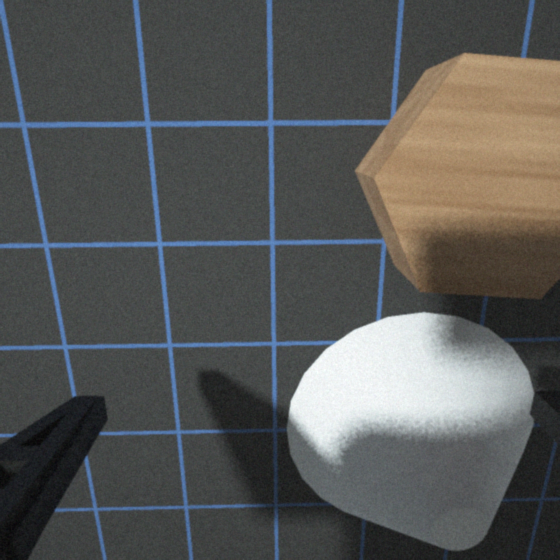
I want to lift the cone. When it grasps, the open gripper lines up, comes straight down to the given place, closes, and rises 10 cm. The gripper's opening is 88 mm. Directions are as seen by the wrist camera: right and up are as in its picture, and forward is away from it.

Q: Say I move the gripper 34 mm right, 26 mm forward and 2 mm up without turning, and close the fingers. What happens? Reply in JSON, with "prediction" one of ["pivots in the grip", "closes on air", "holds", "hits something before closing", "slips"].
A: {"prediction": "slips"}
